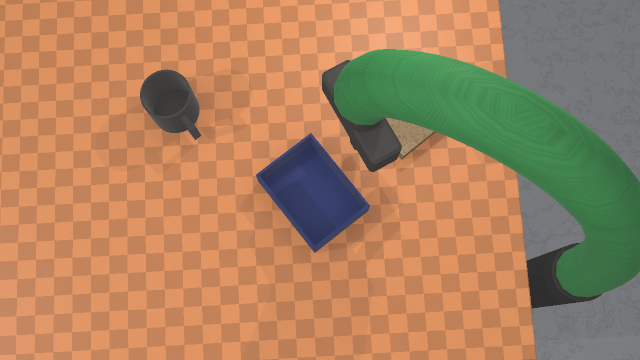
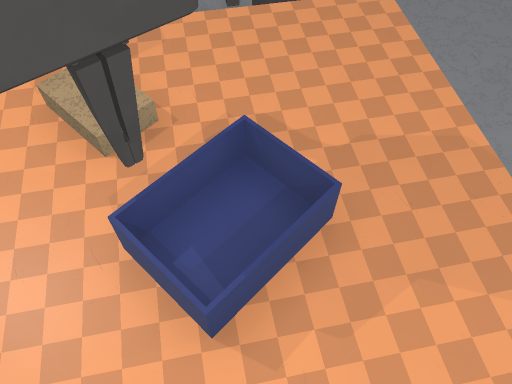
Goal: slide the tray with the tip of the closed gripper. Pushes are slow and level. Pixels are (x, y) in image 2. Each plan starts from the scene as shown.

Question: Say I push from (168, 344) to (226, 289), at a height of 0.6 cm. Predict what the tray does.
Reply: It slides, and turns counterclockwise by about 15° (seen from above).

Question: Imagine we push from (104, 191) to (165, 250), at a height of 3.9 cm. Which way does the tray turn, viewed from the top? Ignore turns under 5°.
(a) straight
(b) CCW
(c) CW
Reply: b

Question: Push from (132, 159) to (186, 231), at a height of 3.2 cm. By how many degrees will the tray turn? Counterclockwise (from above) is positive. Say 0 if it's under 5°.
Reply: 22

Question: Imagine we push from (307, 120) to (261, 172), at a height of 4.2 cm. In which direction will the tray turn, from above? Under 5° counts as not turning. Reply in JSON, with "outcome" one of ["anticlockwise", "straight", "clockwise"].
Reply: {"outcome": "straight"}

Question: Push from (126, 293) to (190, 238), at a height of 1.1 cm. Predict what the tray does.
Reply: It slides, and turns clockwise by about 10° (seen from above).

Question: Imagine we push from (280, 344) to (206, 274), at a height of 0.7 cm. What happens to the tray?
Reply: It slides, and turns clockwise by about 25° (seen from above).

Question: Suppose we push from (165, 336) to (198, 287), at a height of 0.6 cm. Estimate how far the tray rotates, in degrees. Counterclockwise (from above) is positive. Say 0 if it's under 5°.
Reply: 0

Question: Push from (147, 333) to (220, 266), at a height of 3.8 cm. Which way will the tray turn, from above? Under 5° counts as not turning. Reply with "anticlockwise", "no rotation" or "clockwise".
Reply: anticlockwise

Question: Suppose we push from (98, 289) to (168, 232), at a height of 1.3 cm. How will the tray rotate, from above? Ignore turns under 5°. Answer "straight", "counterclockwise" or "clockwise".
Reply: clockwise

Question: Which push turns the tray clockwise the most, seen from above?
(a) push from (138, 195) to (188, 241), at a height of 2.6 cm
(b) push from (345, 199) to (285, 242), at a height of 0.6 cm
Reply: (b)
